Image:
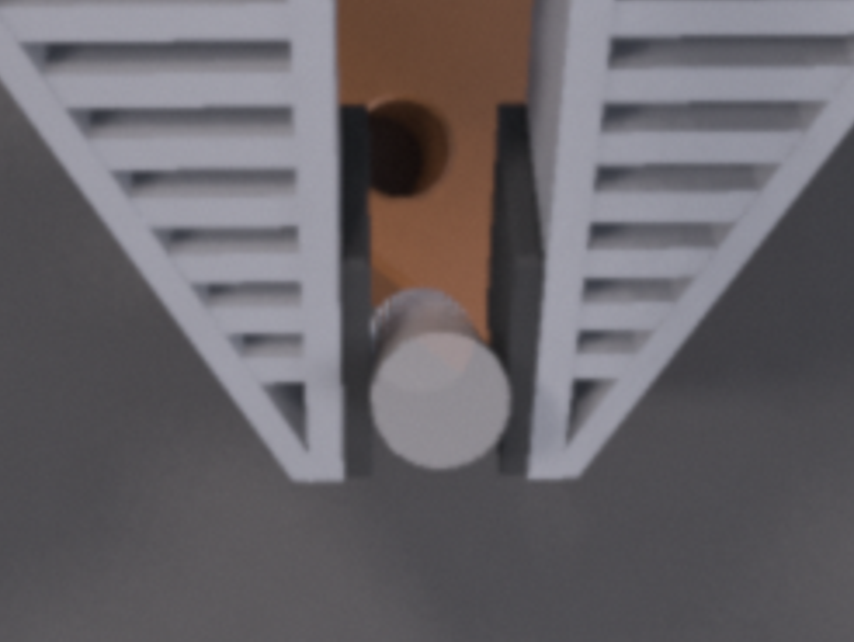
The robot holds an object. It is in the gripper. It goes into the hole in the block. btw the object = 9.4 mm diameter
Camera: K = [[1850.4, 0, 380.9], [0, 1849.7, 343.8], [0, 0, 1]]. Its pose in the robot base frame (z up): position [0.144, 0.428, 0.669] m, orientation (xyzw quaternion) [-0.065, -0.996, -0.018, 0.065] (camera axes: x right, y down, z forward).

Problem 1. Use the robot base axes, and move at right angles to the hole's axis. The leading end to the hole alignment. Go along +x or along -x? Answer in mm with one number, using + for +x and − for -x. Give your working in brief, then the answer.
Move right ≈ 1.1 mm, along [-0.99, 0.13, 0.00]
Move down in the image ≈ -18.7 mm, along [0.13, 0.99, 0.00]
x: 1.1 × -0.99 + -18.7 × 0.13 = -3.5 mm
Final answer: -3.5
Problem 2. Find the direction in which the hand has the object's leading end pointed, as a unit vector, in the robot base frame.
[-0.13, -0.07, -0.99]
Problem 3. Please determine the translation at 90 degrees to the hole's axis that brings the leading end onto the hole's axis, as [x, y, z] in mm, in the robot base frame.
[-3.5, -18.4, 0.0]
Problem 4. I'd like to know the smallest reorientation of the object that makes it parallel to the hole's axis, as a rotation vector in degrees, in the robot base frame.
[4, -7, 0]
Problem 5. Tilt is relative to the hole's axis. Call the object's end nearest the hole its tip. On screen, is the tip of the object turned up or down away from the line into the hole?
up
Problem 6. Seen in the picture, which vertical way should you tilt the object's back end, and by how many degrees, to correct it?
Up, 5°
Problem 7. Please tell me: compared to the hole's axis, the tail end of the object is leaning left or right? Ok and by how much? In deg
Left, 7°
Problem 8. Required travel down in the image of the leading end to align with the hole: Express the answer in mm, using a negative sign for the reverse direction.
-18.7
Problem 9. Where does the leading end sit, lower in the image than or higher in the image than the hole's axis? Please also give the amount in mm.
Lower, 18.7 mm
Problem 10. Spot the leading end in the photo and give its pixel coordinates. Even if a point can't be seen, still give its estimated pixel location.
(420, 338)
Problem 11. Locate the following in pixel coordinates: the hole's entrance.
(401, 148)
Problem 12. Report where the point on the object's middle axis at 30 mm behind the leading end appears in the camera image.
(434, 382)
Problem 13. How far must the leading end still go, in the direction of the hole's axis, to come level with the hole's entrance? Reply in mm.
Unclear from nearly end-on: probably 14 to 33 mm. A side view would help.
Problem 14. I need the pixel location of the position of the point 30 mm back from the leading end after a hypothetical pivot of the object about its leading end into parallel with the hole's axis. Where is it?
(482, 349)
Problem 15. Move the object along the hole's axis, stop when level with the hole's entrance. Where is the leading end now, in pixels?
(390, 334)
